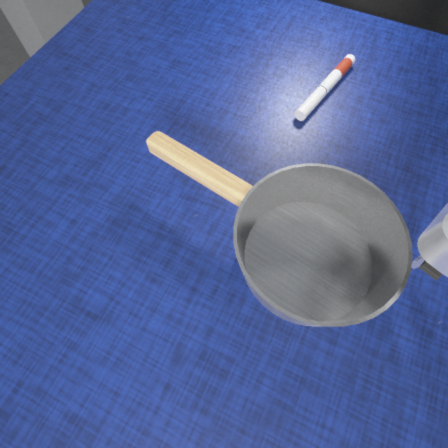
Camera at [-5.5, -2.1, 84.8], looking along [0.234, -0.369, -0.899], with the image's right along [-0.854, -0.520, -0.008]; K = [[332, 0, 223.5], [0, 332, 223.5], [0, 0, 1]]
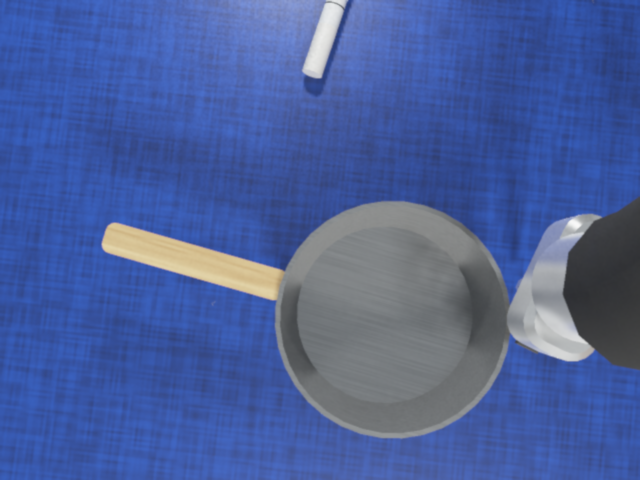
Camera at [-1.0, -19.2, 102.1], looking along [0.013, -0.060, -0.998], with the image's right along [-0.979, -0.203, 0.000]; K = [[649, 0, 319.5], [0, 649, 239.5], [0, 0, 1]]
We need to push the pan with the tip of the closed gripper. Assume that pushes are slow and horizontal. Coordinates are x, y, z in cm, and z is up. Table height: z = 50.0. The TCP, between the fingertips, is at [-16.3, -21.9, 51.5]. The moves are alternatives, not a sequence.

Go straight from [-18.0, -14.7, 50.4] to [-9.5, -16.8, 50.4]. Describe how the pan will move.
It slides along with almost no turn.

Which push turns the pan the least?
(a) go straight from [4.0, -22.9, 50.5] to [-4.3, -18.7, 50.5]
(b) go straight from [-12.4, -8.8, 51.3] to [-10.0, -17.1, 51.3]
(a)

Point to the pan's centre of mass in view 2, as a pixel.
[377, 312]
